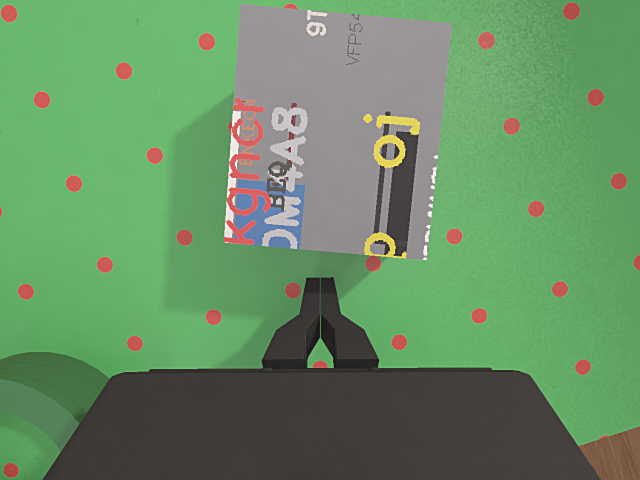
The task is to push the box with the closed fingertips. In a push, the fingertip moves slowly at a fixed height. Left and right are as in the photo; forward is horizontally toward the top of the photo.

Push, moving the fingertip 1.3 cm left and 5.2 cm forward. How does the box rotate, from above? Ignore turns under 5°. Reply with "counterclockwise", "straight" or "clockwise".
clockwise
